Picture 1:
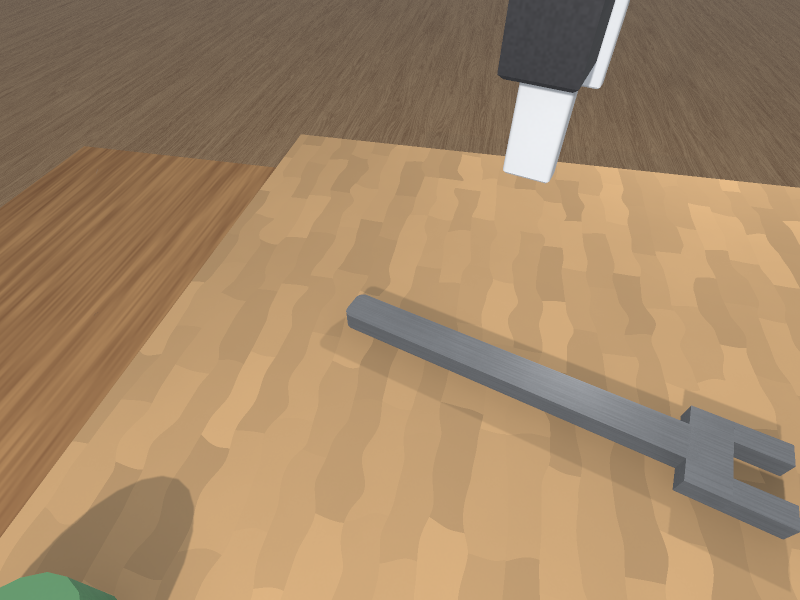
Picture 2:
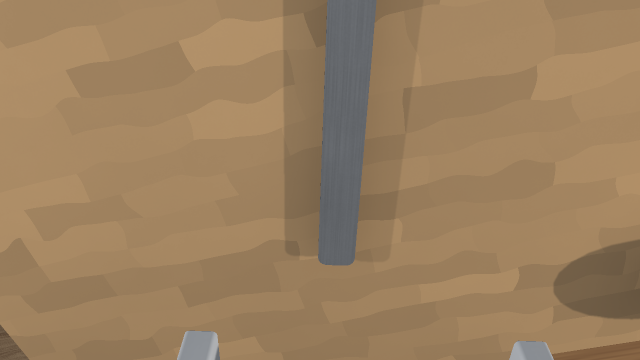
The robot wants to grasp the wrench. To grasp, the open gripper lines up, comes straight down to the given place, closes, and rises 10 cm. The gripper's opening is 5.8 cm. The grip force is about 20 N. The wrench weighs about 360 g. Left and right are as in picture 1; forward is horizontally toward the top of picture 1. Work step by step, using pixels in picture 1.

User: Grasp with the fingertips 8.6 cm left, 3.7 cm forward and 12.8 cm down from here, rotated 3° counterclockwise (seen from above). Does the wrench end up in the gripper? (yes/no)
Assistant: Open fingertips: (301, 349) and (354, 279)
Their height above the table: 0.5 cm
Way in: clear.
Between the pads: nothing. They close 0.4 cm to the side of it.
Answer: no
